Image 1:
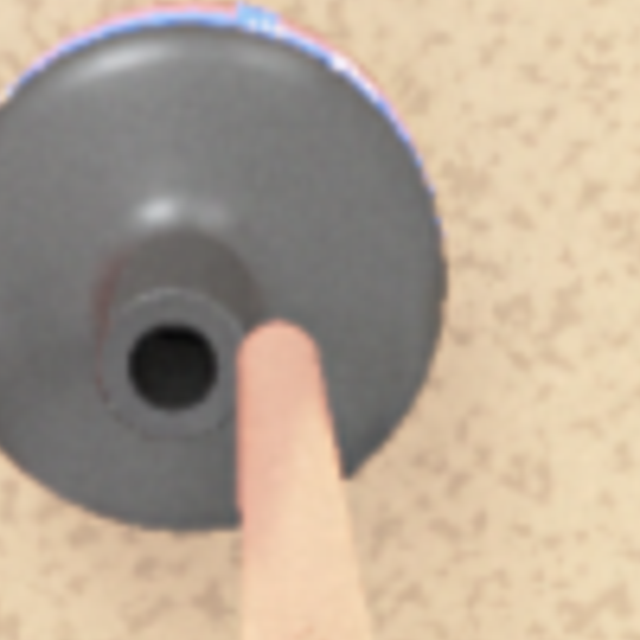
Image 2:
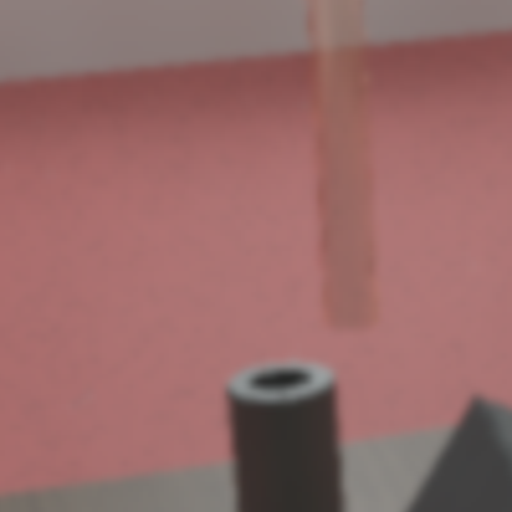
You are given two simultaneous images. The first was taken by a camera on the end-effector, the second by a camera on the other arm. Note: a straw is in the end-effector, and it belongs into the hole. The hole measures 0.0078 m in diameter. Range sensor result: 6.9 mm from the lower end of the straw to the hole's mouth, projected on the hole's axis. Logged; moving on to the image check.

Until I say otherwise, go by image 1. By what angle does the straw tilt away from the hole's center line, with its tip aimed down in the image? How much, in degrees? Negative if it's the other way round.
2.4

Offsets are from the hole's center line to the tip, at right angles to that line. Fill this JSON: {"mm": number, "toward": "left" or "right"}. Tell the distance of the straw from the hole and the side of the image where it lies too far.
{"mm": 8.9, "toward": "right"}

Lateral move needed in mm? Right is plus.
-8.9 mm

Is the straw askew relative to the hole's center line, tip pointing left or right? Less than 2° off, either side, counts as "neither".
neither

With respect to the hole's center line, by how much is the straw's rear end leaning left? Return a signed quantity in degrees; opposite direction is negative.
-1.1

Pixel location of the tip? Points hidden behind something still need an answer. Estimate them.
(277, 363)

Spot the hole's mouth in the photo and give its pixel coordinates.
(173, 367)

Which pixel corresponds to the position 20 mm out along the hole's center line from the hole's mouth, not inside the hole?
(163, 419)

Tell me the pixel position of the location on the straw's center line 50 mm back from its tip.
(290, 486)

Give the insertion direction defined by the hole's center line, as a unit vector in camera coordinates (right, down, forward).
[0.01, -0.23, 0.97]

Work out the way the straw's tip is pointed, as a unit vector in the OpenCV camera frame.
[-0.01, -0.19, 0.98]

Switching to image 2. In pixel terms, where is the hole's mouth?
(280, 379)

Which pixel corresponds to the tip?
(351, 322)

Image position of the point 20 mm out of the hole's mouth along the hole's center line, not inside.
(266, 218)

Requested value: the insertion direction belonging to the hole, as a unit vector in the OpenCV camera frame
[0.13, 0.98, 0.13]

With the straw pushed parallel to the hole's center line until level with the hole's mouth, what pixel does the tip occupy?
(355, 377)

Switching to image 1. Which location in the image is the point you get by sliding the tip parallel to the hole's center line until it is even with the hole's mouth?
(278, 347)

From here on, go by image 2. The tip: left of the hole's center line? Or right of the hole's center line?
right

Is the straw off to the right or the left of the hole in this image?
The right
